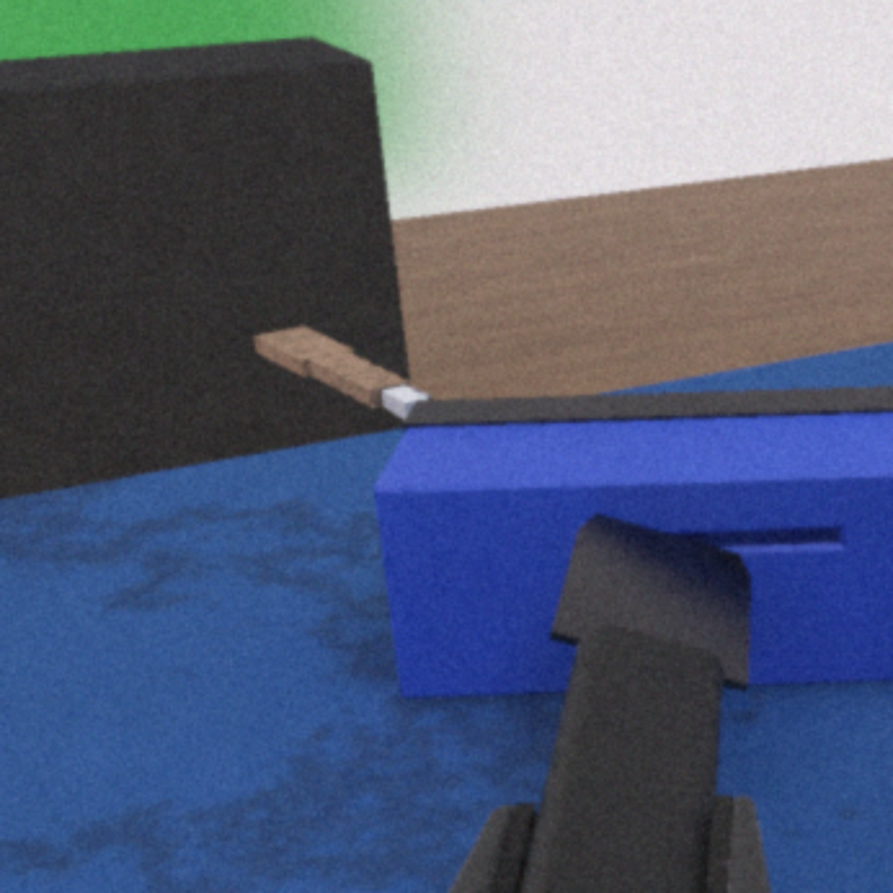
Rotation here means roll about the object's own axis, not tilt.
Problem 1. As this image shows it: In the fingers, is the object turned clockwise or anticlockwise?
Clockwise

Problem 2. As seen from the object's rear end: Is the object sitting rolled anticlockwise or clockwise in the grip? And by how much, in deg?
19° clockwise

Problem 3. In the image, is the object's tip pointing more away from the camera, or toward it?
Away
